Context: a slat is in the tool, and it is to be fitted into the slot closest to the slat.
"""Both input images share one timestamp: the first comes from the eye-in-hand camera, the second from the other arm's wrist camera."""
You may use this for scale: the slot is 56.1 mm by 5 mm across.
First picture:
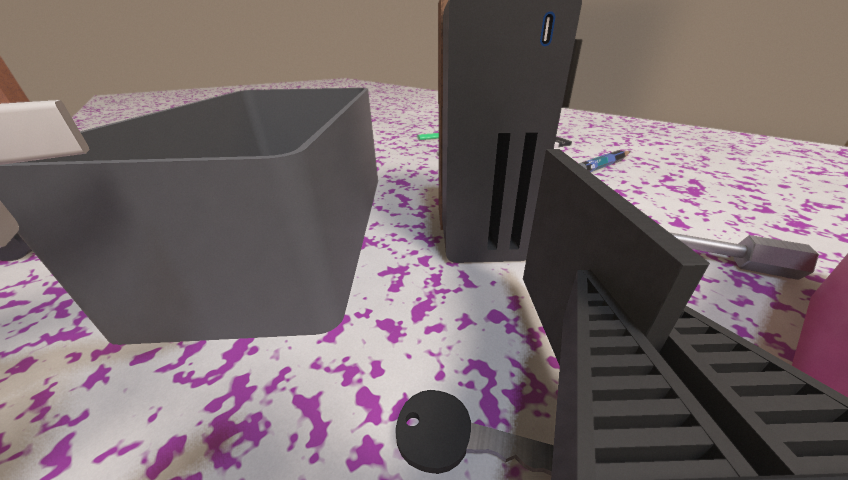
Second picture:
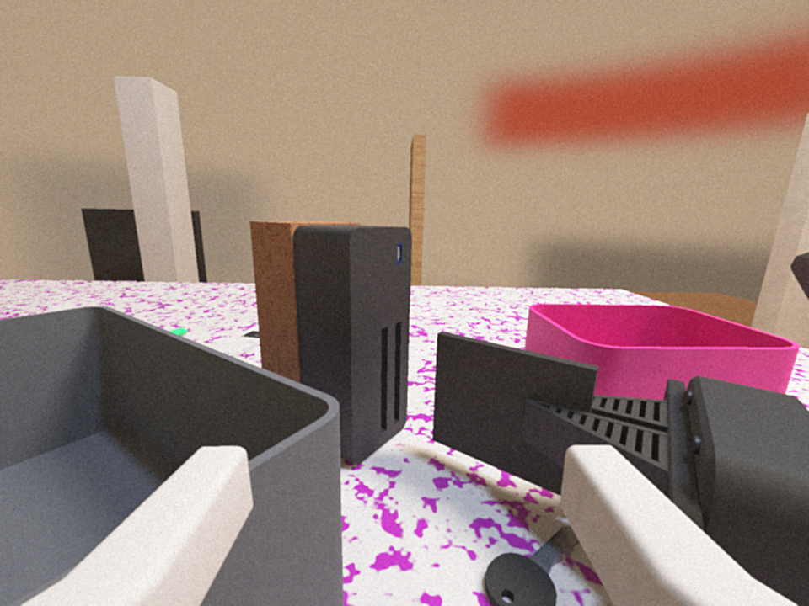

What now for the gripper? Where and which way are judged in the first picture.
It's lined up and straight, so guide it straight in.
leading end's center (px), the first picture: (538, 221)
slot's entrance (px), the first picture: (522, 197)
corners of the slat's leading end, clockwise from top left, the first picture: (545, 149), (559, 148), (533, 278), (522, 278)
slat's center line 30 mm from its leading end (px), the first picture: (569, 269)
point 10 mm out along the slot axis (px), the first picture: (528, 206)
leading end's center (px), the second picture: (436, 387)
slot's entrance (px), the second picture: (397, 374)
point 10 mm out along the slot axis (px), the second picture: (413, 379)
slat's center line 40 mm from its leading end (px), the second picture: (519, 414)
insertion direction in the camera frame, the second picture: [-0.81, -0.15, 0.56]
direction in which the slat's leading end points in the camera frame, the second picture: [-0.81, -0.15, 0.56]
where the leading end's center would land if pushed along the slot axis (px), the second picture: (397, 374)
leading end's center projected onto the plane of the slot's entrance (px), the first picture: (522, 196)
